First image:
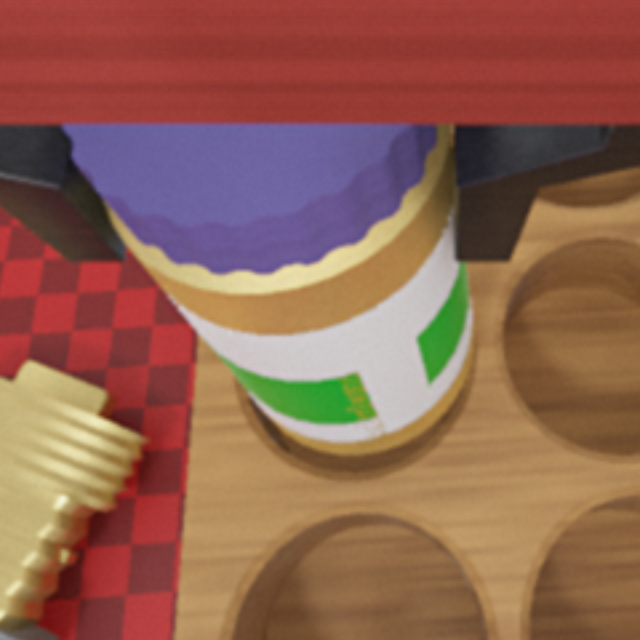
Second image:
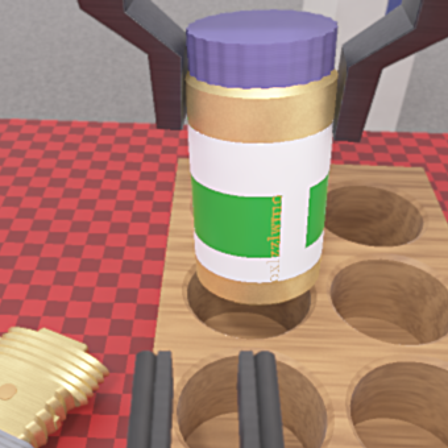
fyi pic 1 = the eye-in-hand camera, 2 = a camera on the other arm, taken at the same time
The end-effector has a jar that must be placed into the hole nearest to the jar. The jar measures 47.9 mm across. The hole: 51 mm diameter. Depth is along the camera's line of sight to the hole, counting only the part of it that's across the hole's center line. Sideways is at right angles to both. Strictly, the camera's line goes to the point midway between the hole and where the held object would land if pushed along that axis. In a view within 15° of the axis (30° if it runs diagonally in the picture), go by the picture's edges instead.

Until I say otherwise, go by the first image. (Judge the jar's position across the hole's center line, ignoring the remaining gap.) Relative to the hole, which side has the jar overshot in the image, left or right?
Right
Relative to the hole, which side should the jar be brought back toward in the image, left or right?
Left
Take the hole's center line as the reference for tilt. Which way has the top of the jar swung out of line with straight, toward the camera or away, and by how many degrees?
Away from the camera, 8°
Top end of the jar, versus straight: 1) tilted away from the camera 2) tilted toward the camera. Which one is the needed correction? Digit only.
2
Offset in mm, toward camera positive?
2 mm
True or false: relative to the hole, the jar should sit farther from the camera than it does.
True
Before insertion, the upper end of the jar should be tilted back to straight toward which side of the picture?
Right
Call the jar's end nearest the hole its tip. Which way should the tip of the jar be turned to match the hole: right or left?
Left
